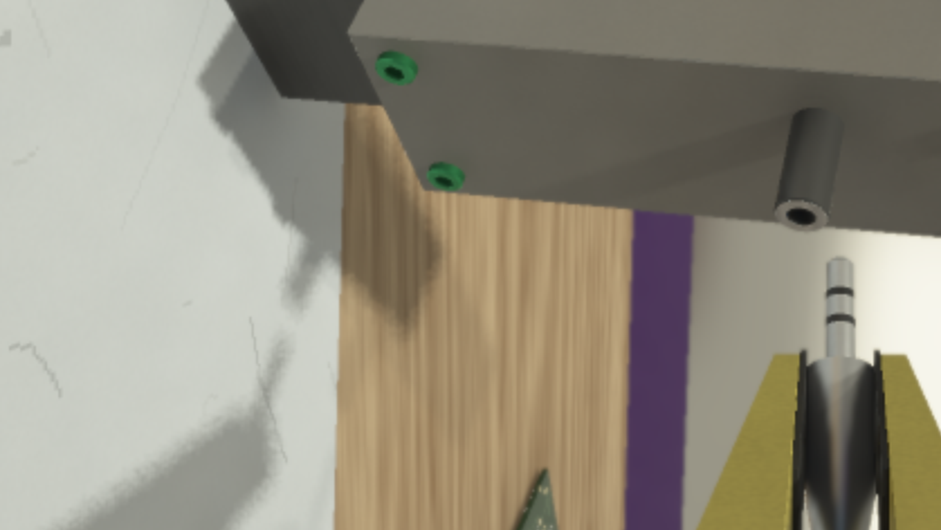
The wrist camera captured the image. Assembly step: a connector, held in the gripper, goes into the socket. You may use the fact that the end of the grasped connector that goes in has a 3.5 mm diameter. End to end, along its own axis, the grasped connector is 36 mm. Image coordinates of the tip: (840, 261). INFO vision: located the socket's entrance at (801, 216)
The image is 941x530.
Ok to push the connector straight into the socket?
No. Swing the connector's rear end 8° left and 4° to the near side, pivoting on its tip. Shift the connector 6 mm left and 1 mm to the far side. Then push it straight in.
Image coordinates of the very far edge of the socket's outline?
(800, 224)
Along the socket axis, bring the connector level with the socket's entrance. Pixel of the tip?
(846, 220)
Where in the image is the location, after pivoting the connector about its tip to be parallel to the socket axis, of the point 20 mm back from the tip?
(817, 412)
